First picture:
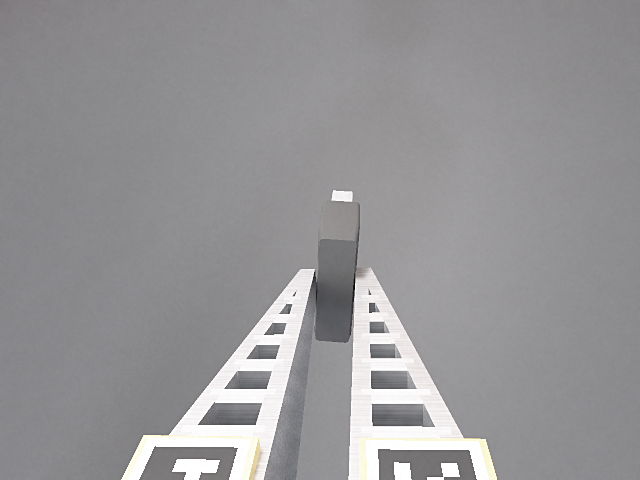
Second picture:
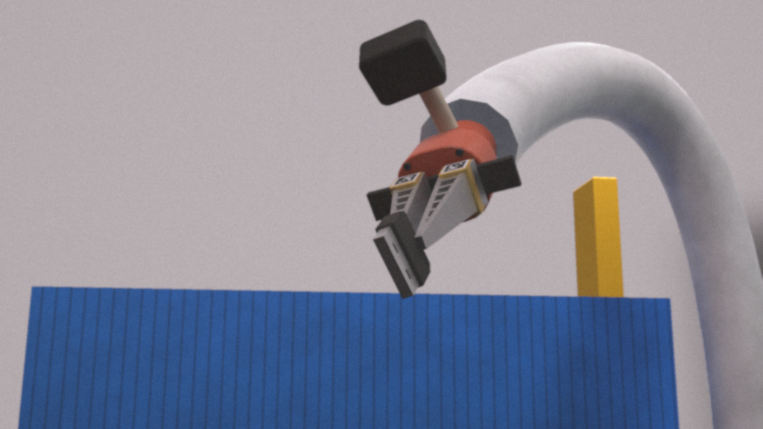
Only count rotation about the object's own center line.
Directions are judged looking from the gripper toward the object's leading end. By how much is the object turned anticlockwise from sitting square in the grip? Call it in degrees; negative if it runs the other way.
-6
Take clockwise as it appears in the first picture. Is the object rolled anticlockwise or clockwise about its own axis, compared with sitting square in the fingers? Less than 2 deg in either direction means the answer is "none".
Clockwise
